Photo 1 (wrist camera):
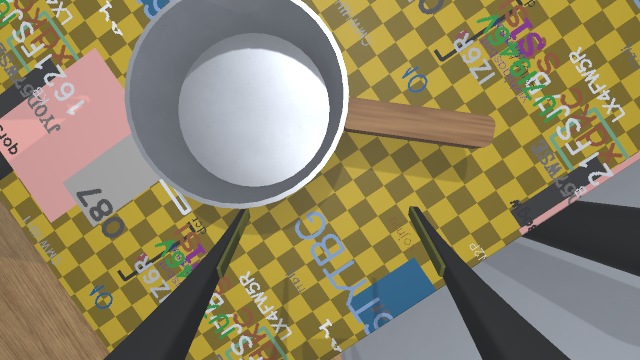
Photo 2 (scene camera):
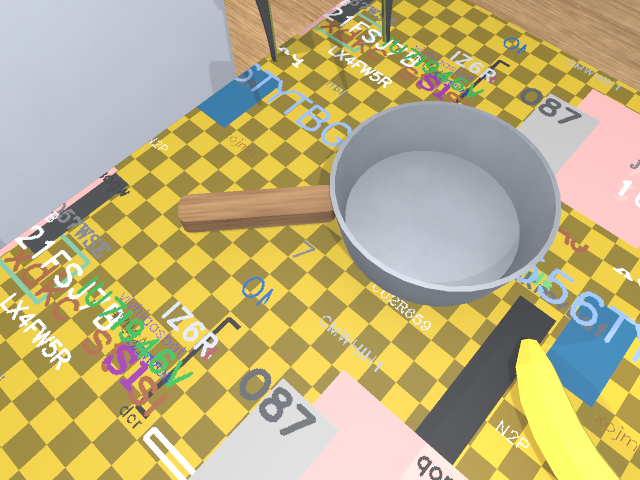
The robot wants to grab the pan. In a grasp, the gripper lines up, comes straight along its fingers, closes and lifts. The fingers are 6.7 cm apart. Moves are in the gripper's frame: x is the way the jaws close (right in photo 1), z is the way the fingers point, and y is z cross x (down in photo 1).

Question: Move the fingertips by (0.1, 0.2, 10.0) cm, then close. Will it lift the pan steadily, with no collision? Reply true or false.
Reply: false
